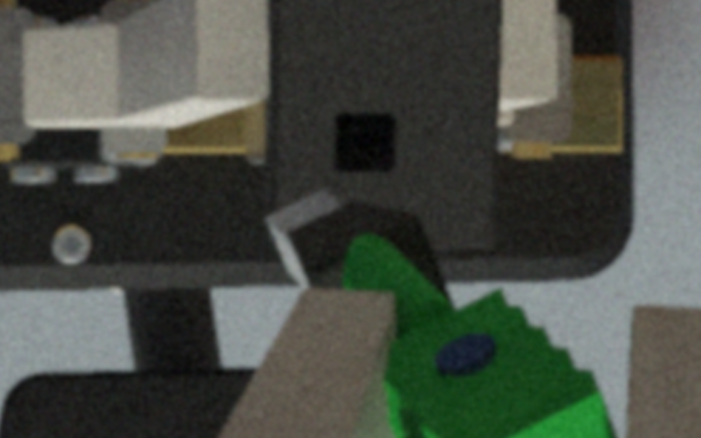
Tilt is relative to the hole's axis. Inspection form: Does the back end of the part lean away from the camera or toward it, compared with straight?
The back end leans 4° away from the camera.
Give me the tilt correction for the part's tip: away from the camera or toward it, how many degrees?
Away from the camera, 4°
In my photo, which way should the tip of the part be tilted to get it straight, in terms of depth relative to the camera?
Away from the camera
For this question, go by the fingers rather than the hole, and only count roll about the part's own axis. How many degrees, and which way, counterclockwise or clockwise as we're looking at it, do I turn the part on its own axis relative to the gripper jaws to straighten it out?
22 degrees clockwise
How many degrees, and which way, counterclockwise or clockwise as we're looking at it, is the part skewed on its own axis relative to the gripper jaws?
22 degrees counterclockwise
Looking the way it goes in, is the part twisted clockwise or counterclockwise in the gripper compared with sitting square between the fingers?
It's twisted counterclockwise in the gripper.
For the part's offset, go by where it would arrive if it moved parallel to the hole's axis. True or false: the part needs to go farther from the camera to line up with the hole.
True
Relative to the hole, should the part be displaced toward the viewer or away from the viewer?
Away from the viewer
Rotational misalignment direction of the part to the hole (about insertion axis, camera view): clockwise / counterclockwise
counterclockwise
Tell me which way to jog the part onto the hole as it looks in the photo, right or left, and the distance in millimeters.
Right, 5.9 millimeters
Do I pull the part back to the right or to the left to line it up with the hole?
right
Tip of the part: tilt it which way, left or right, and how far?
13° to the right
